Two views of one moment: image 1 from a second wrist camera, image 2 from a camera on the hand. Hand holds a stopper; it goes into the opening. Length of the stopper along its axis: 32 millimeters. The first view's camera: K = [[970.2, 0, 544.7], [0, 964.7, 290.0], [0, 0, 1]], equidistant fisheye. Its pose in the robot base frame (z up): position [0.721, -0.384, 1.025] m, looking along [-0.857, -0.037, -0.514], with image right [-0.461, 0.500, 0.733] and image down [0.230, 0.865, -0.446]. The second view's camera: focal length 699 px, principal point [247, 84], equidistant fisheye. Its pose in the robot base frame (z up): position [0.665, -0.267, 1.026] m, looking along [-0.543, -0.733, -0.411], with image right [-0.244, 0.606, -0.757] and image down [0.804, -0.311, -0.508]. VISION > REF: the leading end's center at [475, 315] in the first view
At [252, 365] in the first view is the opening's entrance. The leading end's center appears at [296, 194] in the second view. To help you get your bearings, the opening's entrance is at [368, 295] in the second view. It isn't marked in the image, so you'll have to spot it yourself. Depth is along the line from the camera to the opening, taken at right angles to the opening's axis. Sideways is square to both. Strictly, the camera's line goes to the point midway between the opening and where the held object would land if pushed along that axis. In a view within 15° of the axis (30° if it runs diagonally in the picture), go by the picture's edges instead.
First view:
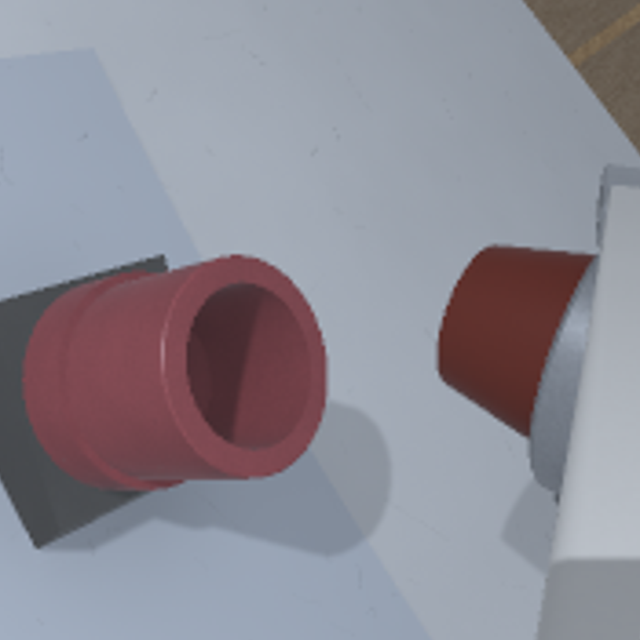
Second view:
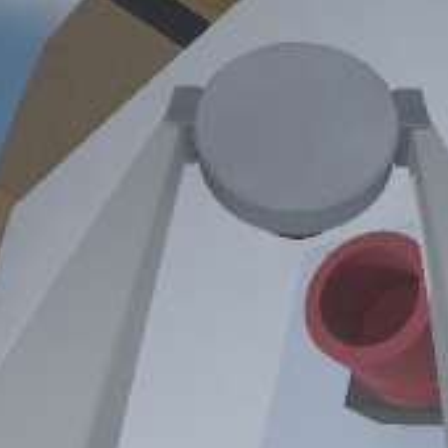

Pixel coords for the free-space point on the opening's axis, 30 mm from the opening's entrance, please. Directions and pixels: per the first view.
[373, 348]
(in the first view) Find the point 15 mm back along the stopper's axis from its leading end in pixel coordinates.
[558, 345]
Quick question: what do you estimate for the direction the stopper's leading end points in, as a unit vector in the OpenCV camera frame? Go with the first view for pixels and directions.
[-0.90, -0.31, 0.32]
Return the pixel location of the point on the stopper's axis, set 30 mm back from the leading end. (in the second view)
[296, 122]
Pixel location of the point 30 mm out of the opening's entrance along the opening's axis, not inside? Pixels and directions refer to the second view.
[321, 253]
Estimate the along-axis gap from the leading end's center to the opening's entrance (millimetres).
45.1 mm
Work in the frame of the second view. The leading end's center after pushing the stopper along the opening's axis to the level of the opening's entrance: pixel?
[369, 266]
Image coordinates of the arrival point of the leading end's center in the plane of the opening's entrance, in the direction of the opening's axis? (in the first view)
[282, 346]
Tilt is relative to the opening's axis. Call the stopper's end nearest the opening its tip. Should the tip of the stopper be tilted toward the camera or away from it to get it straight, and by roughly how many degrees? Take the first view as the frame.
Away from the camera, 10°
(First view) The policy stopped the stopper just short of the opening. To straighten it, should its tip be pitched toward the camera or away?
Its tip should be pitched away from the camera.
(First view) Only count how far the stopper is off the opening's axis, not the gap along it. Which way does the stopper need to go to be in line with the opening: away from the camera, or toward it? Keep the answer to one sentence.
It needs to go toward the camera.
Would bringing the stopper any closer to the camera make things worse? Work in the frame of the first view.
No
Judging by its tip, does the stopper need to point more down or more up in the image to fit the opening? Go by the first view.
down
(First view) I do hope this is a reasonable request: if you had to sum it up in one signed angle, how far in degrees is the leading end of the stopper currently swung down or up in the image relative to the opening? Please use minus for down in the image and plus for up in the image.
+27°
